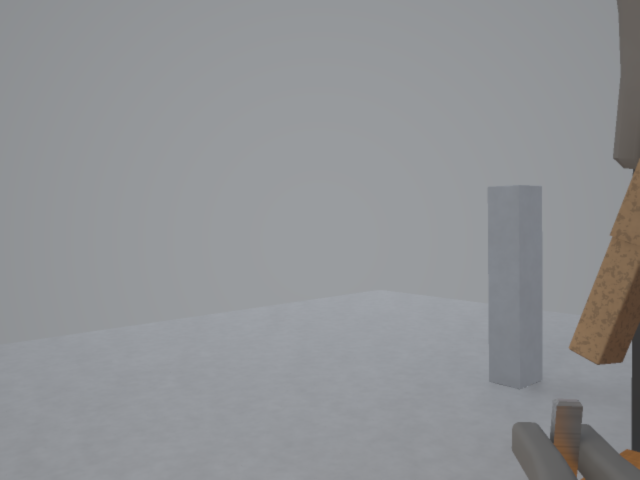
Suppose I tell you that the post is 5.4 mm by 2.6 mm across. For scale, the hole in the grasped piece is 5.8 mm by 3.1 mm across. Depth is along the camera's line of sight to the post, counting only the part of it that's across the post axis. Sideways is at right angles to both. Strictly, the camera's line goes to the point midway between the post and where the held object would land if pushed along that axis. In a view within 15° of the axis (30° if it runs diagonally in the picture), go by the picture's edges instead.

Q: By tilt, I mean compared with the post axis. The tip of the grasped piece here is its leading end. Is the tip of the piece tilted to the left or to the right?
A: The tip is tilted to the left.

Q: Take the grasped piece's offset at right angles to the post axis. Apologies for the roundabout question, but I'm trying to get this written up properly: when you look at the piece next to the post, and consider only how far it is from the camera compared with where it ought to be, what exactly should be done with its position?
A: Move it farther from the camera

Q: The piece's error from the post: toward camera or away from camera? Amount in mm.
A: Toward camera, 2.2 mm.

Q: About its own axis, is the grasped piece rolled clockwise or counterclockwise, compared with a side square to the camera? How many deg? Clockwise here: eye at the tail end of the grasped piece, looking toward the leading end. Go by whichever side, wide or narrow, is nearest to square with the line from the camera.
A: Clockwise, 25 degrees

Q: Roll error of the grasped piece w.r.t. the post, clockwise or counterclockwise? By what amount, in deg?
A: Counterclockwise, 38 degrees

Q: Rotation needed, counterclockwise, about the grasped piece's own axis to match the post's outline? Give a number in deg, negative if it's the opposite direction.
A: -38
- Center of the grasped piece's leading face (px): (595, 356)
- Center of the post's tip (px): (568, 400)
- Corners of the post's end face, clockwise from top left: (557, 398), (576, 399), (579, 402), (559, 401)
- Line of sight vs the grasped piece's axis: 75 degrees
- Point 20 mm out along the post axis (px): (575, 310)
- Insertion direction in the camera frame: [0.01, 0.98, 0.20]
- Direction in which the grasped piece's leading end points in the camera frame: [-0.25, 0.94, 0.23]
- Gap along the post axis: 11.7 mm
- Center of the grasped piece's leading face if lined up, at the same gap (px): (572, 348)
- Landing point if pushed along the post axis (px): (590, 409)
